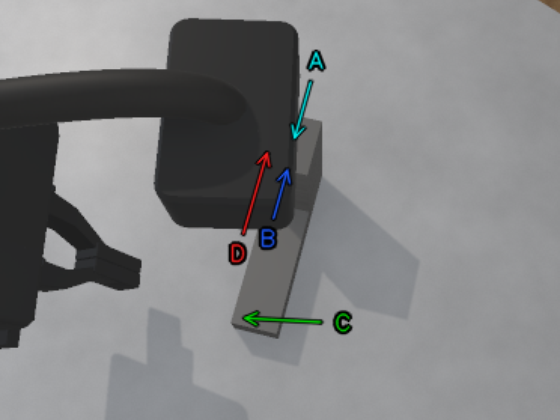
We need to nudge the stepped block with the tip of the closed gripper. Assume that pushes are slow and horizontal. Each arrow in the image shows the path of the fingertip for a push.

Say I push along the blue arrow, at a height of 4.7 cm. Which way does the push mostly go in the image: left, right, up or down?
up

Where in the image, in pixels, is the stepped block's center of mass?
(284, 207)

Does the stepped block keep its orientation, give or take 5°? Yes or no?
Yes
